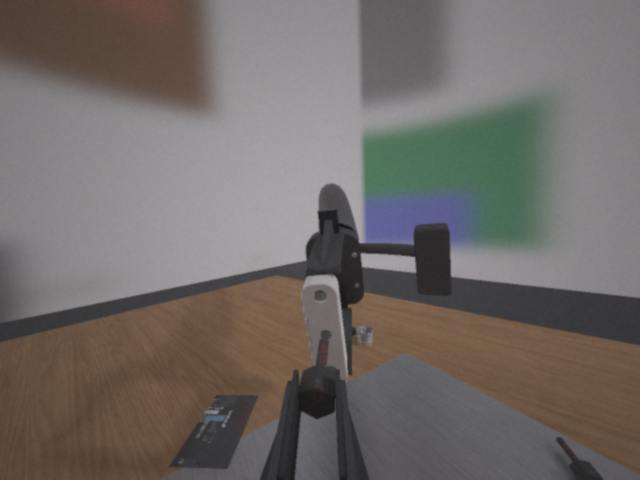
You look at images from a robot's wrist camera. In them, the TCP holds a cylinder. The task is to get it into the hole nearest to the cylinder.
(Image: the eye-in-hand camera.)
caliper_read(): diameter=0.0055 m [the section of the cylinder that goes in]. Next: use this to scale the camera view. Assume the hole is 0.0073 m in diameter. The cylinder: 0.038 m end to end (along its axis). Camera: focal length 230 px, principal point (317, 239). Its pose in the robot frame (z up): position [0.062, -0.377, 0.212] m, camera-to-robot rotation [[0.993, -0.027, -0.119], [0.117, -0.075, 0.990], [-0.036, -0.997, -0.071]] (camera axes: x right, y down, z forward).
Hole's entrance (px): (325, 335)
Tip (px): (324, 341)
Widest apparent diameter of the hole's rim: 12 px
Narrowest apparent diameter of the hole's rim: 10 px
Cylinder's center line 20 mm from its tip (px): (320, 368)
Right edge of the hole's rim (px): (331, 336)
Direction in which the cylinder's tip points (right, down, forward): [0.11, -0.23, 0.97]
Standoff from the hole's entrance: 10.1 mm
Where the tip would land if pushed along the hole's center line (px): (325, 330)
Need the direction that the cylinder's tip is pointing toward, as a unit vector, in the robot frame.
[0.00, 0.99, 0.16]
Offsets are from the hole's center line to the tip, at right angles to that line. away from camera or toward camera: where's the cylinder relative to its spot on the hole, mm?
toward camera, 3.7 mm
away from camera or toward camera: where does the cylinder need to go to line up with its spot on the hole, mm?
away from camera, 3.7 mm
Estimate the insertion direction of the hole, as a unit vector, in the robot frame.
[0.00, 0.98, 0.19]
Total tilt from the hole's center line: 2 degrees
